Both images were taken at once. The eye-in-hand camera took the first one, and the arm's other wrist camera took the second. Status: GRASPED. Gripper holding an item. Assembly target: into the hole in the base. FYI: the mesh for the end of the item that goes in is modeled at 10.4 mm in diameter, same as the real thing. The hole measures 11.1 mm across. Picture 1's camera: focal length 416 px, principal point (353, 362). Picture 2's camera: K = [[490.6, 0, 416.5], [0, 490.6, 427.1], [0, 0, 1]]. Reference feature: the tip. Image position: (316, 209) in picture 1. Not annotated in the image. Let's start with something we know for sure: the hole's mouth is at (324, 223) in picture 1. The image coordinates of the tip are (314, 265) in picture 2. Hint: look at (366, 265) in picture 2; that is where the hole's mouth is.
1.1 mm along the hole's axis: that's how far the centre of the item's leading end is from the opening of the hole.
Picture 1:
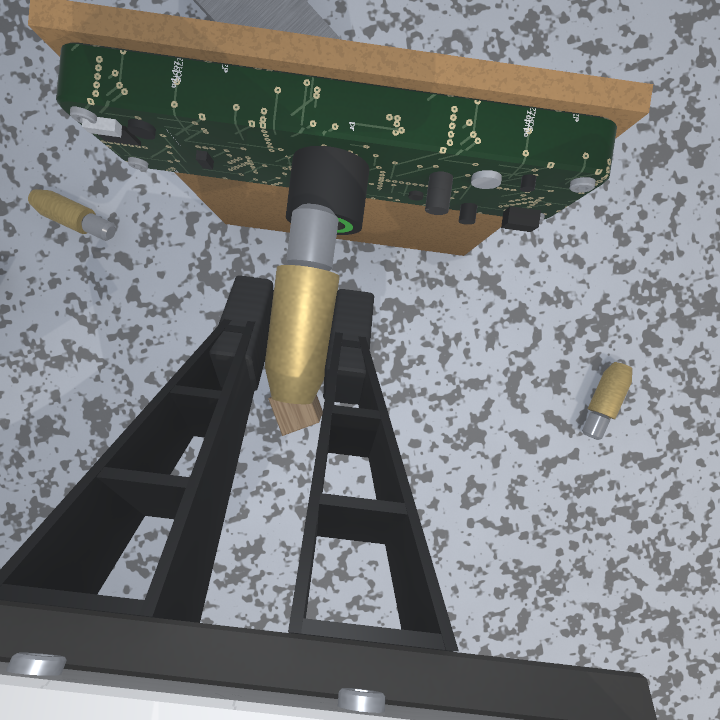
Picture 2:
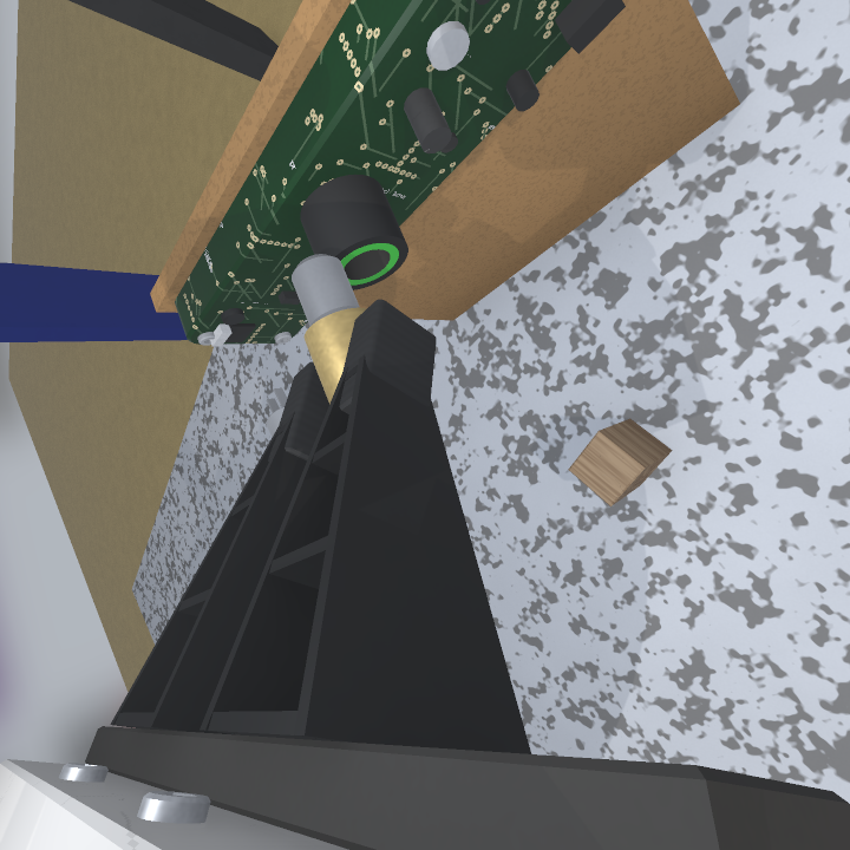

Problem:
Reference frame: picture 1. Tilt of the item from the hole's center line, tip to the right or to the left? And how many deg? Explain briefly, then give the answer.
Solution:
Tip at (316, 209)
30 mm back along its center line: (299, 342)
If it were straight, that would be at (300, 342)
The difference has a component of 0.5 px to the left
At about 4.46 px/mm, that's 0.5 / 4.46 = 0.1 mm
Its back end leans asin(0.1 / 30) = 0° that way
Final answer: 0°
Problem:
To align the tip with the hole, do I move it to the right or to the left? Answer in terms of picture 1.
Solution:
right
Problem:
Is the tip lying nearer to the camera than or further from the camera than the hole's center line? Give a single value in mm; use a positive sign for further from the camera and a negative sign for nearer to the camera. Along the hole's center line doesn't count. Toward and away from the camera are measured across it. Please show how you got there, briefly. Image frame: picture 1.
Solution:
Picture 1: tip at (316, 209), hole at (324, 223)
Picture 2: tip at (314, 265), hole at (366, 265)
Let g be the gap along the axis, d the offset away from picture 1's camera, and s the offset to the right in picture 1
s ≈ -2.2 mm
In picture 1 it looks -2.7 mm out along the axis: 0.96 g + 0.27 d = -2.7
In picture 2 it looks -9.7 mm across the axis (right is positive): 0.56 d + 0.83 s = -9.7
Solving: g = 1.1 mm, d = -14.1 mm
Final answer: -14.1
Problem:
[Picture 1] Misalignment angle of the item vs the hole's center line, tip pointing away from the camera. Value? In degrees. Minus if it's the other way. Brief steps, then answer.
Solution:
If it were straight, the item would be seen about 73° from end-on
It's seen about 73° from end-on
Its back end leans 73 - 73 = 0°
Final answer: 0
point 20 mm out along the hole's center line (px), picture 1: (314, 301)
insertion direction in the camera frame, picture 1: [0.13, -0.99, -0.04]
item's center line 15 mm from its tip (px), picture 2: (341, 331)
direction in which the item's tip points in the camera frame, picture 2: [-0.38, -0.91, 0.15]
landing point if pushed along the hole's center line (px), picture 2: (312, 260)
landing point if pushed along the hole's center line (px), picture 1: (317, 204)
